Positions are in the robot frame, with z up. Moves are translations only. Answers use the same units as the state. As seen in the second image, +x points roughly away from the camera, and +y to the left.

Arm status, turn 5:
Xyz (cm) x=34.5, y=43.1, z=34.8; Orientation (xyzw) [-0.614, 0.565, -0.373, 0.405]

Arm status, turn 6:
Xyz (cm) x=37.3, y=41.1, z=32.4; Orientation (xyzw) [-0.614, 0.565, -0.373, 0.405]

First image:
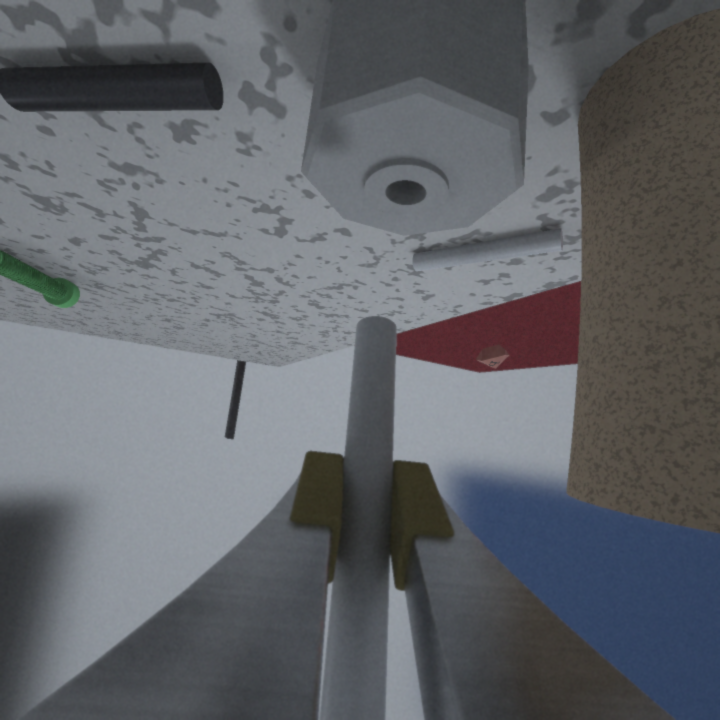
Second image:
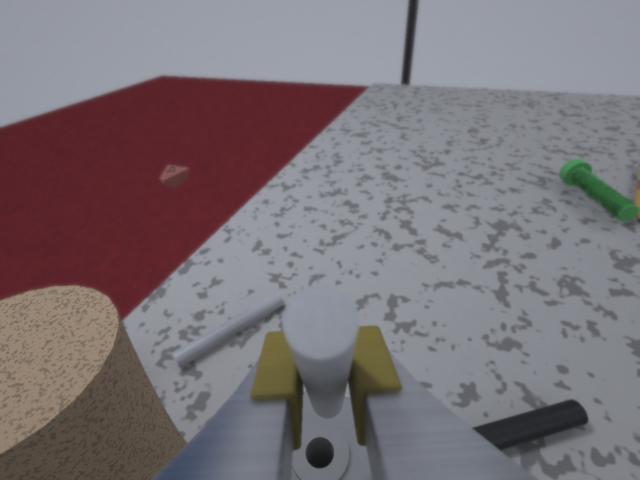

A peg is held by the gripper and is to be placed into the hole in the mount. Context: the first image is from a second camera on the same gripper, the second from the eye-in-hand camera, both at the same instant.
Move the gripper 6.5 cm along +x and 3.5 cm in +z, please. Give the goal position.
x=43.8, y=41.1, z=35.9

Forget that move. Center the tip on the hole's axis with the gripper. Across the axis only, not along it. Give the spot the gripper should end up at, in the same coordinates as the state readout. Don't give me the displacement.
x=37.3, y=41.5, z=32.4

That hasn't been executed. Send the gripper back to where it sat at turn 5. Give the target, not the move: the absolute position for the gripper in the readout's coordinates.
x=34.5, y=43.1, z=34.8

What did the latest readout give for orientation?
[-0.614, 0.565, -0.373, 0.405]
